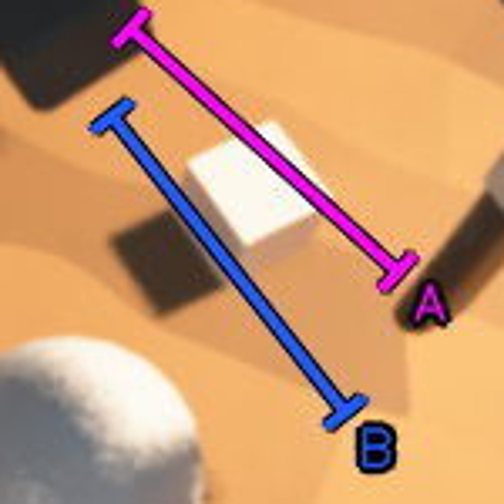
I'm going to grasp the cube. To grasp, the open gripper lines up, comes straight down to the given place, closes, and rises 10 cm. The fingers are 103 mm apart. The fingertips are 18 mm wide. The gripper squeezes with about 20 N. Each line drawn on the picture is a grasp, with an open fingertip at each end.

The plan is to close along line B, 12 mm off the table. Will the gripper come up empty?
No
